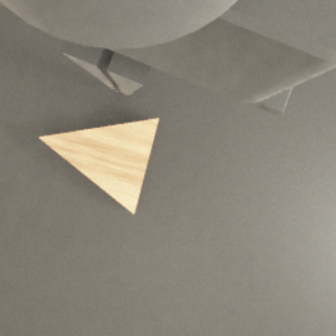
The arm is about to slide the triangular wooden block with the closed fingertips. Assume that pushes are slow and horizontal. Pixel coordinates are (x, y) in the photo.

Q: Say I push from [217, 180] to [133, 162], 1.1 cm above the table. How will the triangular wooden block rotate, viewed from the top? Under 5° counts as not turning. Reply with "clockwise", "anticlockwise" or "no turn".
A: no turn
